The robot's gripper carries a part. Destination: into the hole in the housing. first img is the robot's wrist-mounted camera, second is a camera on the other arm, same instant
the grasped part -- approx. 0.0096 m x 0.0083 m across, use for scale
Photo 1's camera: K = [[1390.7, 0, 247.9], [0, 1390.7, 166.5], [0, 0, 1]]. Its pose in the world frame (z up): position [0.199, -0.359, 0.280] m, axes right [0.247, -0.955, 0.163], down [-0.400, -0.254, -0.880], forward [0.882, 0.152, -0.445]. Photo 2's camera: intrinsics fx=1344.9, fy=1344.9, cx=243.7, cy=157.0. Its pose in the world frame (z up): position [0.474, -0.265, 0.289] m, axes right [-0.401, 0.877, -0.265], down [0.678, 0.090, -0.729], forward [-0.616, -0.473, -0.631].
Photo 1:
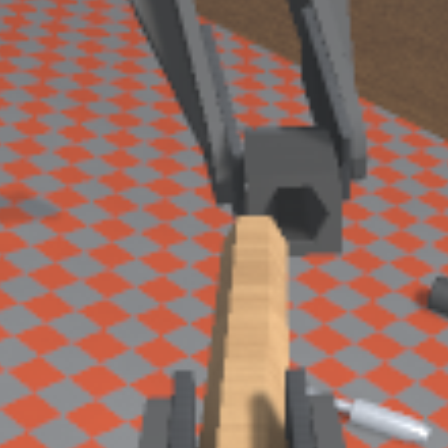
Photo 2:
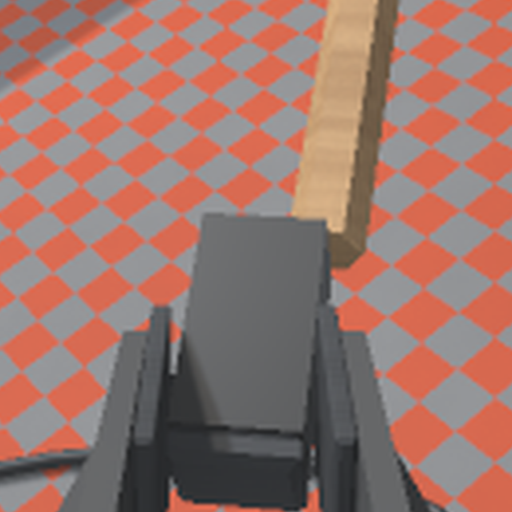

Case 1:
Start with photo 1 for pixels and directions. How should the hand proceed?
Swing the part's back end 2 deg to the right, pivoting on its tip. Move the part 6.4 mm to the right and 2.9 mm nearer to the camera. Then slide it straight in.
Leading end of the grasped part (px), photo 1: (254, 242)
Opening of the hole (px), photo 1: (294, 216)
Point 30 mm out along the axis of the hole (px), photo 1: (306, 287)
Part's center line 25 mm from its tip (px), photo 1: (251, 304)
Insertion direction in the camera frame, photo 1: [-0.02, -0.28, 0.96]
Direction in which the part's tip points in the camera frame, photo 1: [0.02, -0.28, 0.96]
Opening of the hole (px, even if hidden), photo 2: (269, 246)
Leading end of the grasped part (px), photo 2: (324, 251)
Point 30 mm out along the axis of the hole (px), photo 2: (296, 52)
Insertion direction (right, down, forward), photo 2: [-0.13, 0.80, -0.58]
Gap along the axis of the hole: 1.7 mm
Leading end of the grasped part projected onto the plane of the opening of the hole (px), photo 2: (323, 264)
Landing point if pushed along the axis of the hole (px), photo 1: (254, 238)
